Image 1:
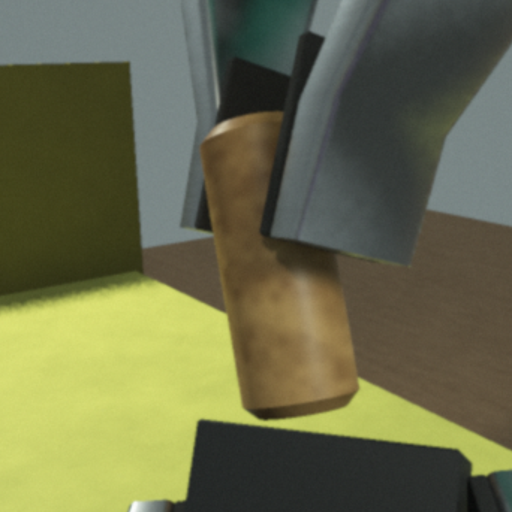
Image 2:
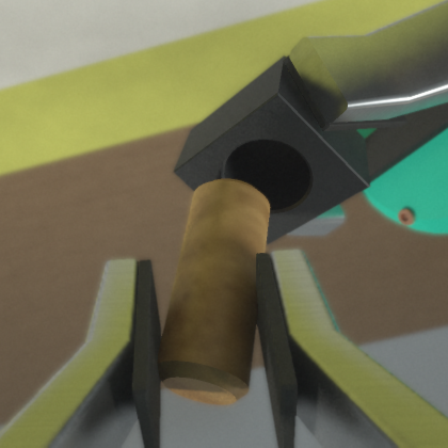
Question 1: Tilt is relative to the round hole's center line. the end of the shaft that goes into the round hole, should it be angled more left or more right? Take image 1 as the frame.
left
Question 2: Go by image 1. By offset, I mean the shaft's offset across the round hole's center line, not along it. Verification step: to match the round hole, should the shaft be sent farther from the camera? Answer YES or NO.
NO
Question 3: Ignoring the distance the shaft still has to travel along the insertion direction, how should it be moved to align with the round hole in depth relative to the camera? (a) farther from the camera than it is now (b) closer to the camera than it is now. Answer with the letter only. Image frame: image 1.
b
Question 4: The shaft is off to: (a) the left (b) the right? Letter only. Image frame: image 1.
a
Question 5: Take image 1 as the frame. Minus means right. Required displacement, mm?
-6.7 mm
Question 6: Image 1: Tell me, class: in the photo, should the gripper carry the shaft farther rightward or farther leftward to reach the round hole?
It should carry it farther rightward.
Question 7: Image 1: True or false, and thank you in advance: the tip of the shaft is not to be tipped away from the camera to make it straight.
True
